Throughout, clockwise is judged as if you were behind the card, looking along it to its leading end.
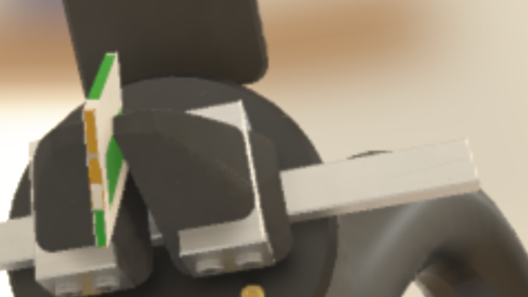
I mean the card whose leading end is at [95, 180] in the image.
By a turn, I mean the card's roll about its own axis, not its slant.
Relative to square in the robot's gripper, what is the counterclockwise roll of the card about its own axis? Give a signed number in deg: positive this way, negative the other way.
9
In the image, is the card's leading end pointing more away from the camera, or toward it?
toward
